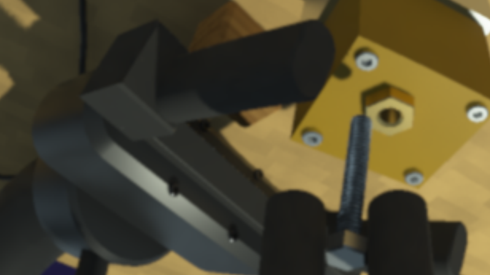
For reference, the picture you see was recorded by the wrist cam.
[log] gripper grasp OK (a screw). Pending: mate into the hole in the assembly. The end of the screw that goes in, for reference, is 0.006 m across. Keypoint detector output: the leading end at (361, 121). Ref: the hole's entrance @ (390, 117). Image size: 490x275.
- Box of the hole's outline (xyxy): [379, 109, 400, 125]
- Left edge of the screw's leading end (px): (351, 120)
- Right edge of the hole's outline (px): (400, 117)
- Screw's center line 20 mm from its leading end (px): (355, 177)
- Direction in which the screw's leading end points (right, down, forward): [0.10, -0.81, 0.58]

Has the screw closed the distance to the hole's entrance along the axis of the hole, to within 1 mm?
No
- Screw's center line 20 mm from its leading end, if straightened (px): (359, 177)
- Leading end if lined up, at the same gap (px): (390, 139)
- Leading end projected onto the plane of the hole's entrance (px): (362, 99)

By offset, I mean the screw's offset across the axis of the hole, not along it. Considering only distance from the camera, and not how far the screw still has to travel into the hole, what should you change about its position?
Move it farther from the camera

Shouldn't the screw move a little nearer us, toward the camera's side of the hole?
No

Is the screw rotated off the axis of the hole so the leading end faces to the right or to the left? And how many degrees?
3.1° right

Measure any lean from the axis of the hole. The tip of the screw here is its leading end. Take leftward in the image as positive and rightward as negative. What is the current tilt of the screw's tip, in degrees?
-3.1°

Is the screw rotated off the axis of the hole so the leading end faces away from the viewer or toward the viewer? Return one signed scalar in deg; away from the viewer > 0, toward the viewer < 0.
-0.2
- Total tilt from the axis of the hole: 3.2°
